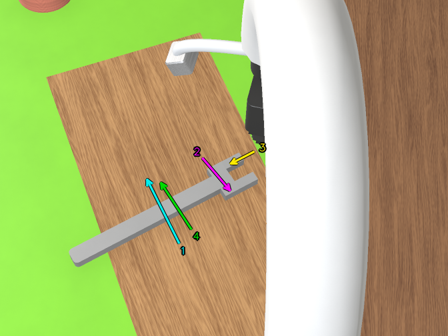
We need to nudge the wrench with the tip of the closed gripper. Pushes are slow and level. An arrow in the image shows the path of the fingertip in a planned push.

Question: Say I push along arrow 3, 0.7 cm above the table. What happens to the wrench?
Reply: It slides along with almost no turn.
